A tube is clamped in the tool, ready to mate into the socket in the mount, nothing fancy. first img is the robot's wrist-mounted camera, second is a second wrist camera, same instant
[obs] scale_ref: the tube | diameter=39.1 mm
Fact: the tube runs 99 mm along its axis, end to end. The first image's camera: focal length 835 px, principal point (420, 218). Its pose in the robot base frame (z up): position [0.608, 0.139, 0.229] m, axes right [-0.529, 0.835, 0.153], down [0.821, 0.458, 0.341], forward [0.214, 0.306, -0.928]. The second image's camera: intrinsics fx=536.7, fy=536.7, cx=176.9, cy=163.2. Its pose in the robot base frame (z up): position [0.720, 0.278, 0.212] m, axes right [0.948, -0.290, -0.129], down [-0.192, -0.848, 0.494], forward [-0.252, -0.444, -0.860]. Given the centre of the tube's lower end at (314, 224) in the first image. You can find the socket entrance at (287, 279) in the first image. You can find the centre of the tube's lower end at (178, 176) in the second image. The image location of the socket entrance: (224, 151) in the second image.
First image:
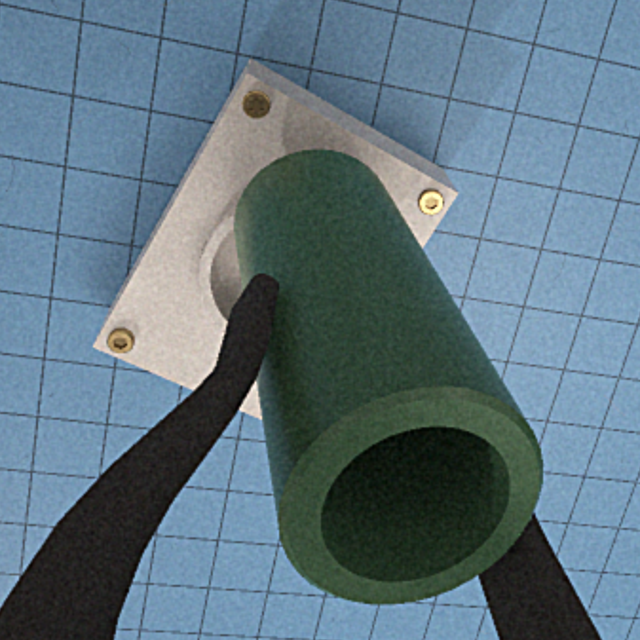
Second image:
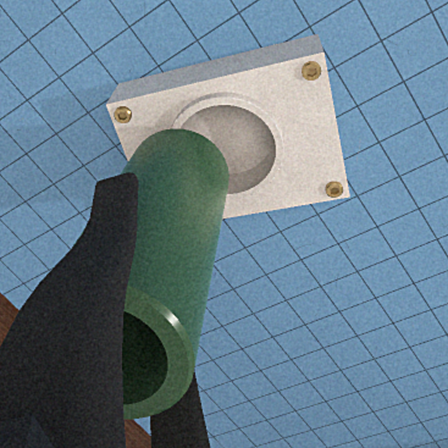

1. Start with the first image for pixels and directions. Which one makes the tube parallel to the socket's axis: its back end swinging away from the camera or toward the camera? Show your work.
If it were straight, the tube would be seen about 20° from end-on
It's seen about 25° from end-on
Its back end leans 25 - 20 = 5° away from the camera, so its tip points toward the camera
So: Toward
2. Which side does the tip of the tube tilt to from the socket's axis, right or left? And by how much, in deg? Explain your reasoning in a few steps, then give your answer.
Tip at (314, 224)
50 mm back along its center line: (352, 328)
If it were straight, that would be at (324, 315)
The difference has a component of 28.2 px right
At about 5.23 px/mm, that's 28.2 / 5.23 = 5.4 mm
Its back end leans asin(5.4 / 50) = 6° that way, so its tip points left
So: Left, 6°
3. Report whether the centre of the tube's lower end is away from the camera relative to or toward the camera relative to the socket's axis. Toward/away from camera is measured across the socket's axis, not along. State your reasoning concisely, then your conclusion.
The first image: tip at (314, 224), socket at (287, 279)
The second image: tip at (178, 176), socket at (224, 151)
Let g be the gap along the axis, d the offset away from the first image's camera, and s the offset to the right in the first image
s ≈ 7.5 mm
In the first image it looks -13.3 mm out along the axis: 0.41 g + 0.91 d - 0.04 s = -13.3
In the second image it looks 11.5 mm out along the axis: 0.48 g - 0.7 d - 0.54 s = 11.5
Solving: g = 7.0 mm, d = -17.4 mm
So: Toward
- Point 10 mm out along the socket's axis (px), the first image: (288, 295)
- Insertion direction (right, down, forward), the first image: [-0.15, -0.34, 0.93]
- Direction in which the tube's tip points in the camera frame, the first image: [-0.26, -0.40, 0.88]
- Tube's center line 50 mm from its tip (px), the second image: (152, 242)
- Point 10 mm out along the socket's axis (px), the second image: (223, 164)
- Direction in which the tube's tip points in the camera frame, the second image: [0.16, -0.38, 0.91]
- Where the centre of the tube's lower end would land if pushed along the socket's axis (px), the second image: (181, 167)
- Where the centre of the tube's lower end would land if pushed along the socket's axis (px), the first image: (313, 214)
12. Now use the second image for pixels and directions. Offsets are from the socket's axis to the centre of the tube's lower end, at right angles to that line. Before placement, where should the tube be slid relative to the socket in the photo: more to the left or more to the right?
It should be slid more to the right.
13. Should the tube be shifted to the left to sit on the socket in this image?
No
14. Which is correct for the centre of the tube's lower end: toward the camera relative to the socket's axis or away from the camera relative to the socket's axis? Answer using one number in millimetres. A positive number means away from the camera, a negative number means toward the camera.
10.5
